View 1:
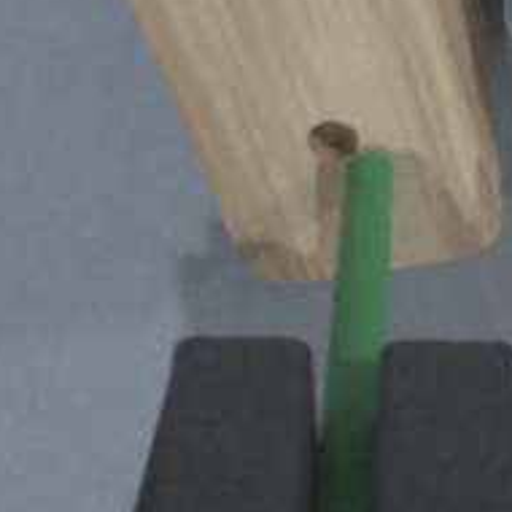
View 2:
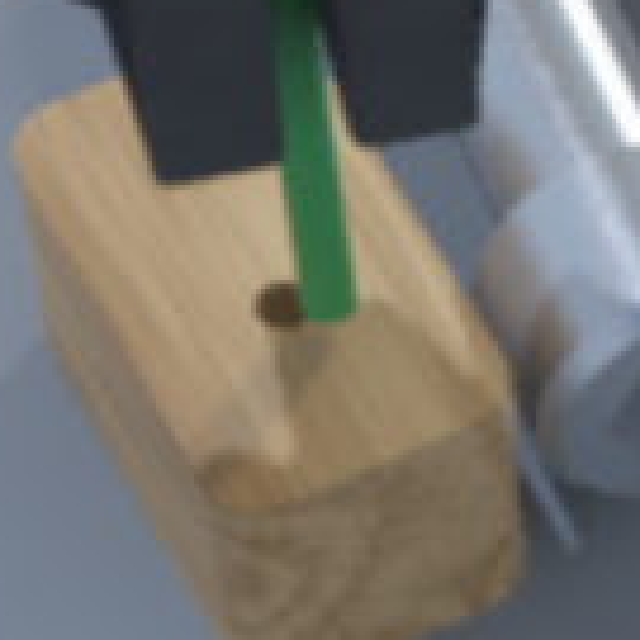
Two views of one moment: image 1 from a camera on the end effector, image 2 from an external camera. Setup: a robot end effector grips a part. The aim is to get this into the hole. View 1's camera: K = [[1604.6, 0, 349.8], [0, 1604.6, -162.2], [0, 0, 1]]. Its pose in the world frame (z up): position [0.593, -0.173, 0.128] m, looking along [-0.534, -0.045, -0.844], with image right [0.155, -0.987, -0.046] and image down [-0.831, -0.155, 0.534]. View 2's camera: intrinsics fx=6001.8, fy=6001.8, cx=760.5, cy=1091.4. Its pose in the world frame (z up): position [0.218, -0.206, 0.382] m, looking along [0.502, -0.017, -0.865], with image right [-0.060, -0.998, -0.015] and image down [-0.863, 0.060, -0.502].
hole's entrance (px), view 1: (333,141)
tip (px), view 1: (369,171)
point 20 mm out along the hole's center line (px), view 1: (318,321)
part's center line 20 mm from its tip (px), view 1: (357,338)
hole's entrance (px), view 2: (284,305)
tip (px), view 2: (329,303)
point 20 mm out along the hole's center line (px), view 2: (260,133)
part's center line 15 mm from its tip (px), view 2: (307,160)
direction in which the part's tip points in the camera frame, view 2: [0.05, 0.58, 0.81]
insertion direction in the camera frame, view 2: [0.02, 0.50, 0.86]
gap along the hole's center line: 1.7 mm
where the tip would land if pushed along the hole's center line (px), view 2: (331,317)
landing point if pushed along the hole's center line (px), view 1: (370,158)
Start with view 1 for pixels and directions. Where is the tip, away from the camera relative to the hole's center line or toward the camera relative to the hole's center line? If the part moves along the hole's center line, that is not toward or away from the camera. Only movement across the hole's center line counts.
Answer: away
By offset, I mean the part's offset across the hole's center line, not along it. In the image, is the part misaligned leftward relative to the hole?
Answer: No
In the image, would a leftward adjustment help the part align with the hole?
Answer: Yes
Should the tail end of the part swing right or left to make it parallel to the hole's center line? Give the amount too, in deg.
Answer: right, 0.9°
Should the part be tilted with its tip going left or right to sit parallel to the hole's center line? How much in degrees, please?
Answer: left, 0.9°
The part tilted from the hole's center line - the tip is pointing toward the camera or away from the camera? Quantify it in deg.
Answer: away, 5.8°
